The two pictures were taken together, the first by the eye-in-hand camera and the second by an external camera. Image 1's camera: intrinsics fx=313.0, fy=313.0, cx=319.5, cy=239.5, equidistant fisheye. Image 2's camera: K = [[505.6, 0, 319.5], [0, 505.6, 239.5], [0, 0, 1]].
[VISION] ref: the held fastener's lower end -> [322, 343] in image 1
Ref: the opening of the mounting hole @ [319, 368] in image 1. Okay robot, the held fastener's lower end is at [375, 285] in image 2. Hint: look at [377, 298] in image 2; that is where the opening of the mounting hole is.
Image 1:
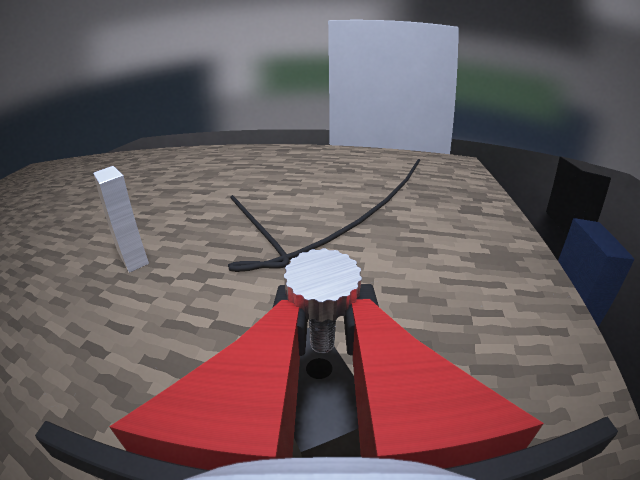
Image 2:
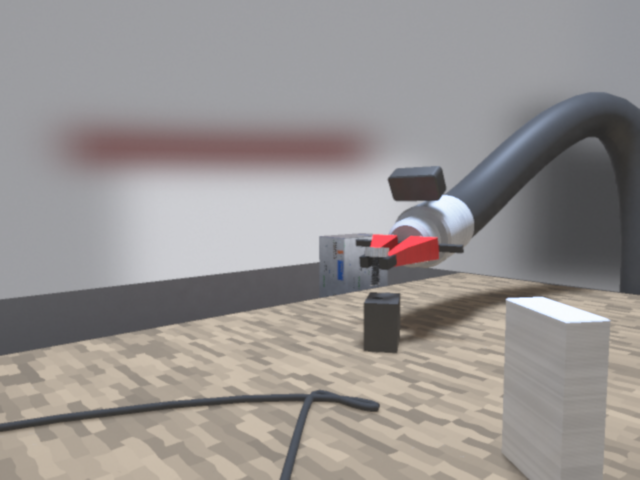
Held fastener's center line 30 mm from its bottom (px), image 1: [322, 291]
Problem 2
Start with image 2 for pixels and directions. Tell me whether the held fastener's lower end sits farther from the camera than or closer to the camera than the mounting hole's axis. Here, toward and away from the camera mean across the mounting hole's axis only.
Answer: Closer
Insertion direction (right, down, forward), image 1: [0.02, 0.86, 0.51]
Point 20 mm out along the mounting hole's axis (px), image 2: [377, 278]
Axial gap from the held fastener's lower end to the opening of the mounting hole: 13.1 mm
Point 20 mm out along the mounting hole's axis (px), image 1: [318, 337]
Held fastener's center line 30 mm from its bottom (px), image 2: [376, 255]
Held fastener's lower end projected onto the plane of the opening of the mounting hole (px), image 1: [322, 363]
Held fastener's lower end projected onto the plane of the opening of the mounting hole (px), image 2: [375, 298]
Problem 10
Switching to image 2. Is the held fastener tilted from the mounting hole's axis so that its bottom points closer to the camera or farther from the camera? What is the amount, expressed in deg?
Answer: Closer, 6 degrees
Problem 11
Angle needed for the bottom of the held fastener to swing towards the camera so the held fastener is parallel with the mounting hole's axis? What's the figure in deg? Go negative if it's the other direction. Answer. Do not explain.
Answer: -6
